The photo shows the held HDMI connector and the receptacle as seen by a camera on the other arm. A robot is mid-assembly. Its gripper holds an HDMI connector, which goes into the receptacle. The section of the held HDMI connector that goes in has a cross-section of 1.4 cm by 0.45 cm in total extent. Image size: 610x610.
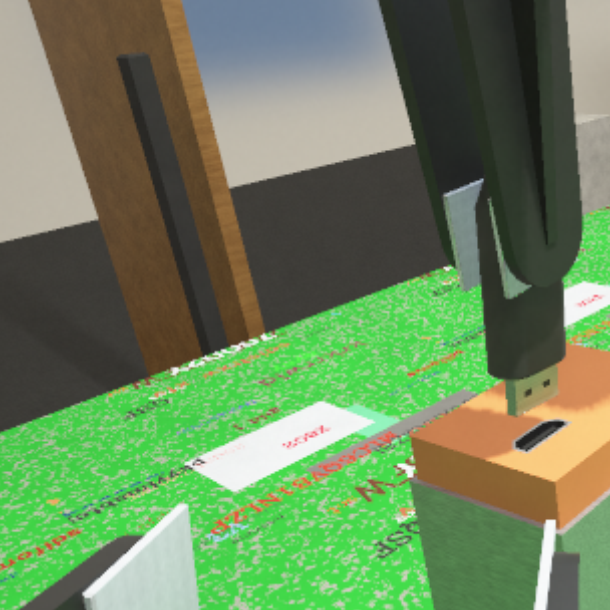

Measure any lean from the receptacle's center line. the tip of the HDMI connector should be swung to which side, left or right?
right

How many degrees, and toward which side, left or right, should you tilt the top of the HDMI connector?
3 degrees, left

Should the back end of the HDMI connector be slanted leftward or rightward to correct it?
It should be slanted leftward.

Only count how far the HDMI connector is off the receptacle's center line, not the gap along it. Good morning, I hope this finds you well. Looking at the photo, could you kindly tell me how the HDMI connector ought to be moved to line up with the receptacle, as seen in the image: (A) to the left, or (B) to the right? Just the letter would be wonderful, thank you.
B
